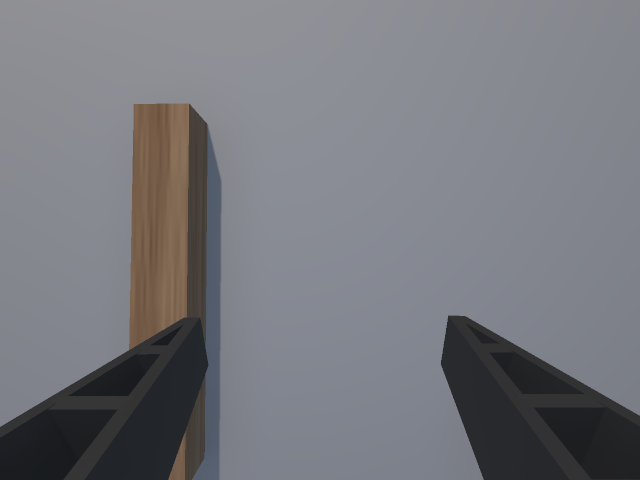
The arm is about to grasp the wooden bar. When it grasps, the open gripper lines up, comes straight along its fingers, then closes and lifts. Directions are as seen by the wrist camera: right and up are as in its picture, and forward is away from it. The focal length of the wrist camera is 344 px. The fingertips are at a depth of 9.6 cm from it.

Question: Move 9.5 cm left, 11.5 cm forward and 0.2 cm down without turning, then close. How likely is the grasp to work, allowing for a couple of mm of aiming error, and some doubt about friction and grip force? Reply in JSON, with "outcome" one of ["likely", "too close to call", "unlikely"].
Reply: {"outcome": "likely"}

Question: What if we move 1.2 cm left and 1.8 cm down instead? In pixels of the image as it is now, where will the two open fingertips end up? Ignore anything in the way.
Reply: [162, 407] and [402, 406]

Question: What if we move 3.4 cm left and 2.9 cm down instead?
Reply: [83, 445] and [322, 444]
